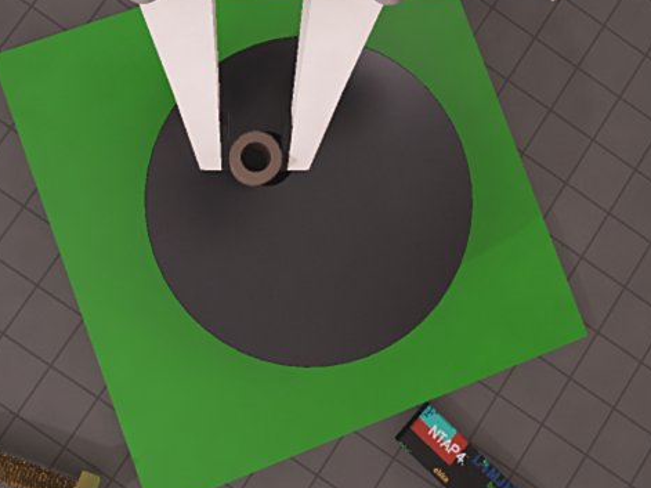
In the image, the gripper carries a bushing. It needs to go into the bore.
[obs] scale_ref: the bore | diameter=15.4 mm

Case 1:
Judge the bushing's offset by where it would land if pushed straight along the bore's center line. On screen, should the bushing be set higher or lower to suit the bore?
higher
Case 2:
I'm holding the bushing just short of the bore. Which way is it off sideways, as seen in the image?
Left.
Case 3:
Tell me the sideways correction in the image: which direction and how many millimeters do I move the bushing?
Right, 4 mm
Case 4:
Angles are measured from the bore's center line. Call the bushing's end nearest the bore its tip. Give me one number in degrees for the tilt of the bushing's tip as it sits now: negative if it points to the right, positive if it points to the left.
-2°
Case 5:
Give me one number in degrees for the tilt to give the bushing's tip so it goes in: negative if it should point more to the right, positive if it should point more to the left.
+2°
